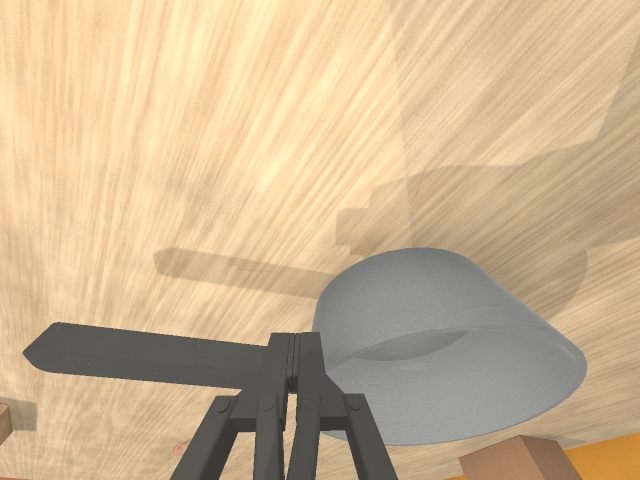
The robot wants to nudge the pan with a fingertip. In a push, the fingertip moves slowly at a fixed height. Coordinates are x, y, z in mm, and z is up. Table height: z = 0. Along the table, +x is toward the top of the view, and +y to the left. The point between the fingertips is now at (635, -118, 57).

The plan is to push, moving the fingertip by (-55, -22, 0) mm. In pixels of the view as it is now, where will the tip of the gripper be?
(339, 392)

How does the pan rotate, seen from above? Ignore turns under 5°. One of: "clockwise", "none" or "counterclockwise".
counterclockwise

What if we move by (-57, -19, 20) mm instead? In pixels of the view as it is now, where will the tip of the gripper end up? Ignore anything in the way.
(336, 437)

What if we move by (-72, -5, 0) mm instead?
(311, 404)

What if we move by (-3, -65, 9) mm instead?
(442, 362)

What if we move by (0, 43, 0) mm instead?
(201, 342)

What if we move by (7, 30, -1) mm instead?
(228, 330)

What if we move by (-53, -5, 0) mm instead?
(309, 391)

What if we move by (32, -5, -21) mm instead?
(306, 258)
